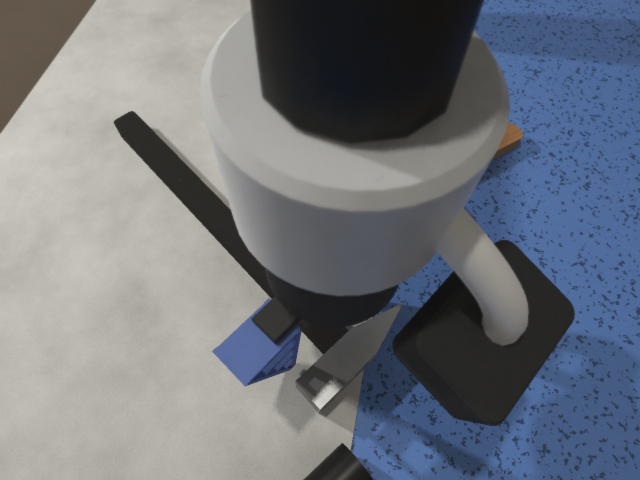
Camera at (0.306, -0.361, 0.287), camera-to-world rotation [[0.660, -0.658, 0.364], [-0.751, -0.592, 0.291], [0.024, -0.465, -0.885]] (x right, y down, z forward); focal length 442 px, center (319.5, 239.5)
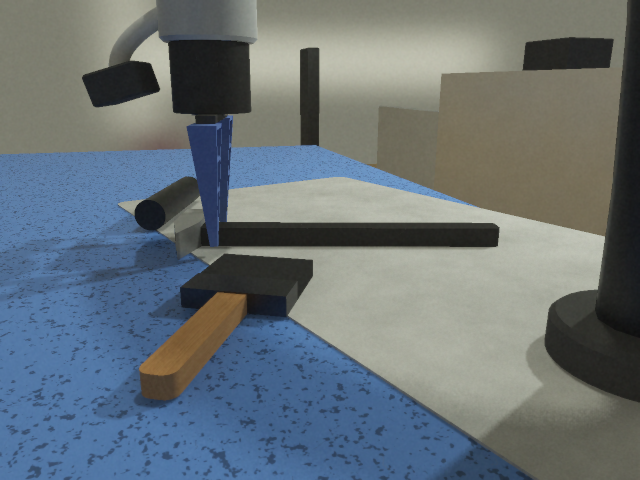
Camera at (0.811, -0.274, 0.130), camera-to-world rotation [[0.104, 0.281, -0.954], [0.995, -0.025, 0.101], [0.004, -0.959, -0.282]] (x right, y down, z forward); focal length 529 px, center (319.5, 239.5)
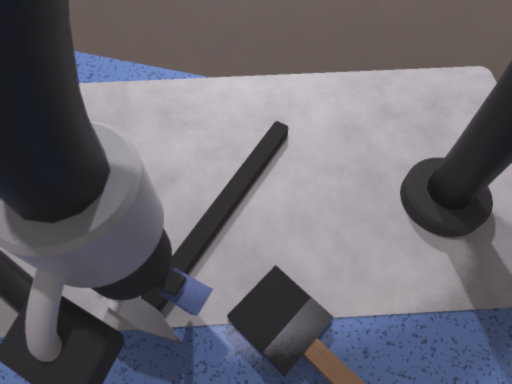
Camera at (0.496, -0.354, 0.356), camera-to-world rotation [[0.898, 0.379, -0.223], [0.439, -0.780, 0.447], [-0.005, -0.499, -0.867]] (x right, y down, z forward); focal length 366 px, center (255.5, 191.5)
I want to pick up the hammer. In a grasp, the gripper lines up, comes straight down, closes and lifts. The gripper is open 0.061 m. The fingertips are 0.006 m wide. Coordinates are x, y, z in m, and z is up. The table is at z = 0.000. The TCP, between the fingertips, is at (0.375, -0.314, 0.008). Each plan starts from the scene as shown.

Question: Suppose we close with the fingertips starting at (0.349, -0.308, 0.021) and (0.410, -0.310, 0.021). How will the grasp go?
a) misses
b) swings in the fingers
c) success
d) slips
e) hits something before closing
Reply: a

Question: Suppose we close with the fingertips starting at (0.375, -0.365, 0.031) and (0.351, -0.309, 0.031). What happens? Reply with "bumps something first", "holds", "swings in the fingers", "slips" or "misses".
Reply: misses

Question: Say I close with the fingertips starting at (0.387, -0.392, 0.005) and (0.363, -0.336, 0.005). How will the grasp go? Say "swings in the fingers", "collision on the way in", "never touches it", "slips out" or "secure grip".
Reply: collision on the way in

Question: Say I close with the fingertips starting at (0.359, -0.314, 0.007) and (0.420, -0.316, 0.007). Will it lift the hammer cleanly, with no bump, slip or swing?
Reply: Yes.

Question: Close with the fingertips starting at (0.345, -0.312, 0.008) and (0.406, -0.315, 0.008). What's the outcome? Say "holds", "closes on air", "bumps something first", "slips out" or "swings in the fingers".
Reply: holds
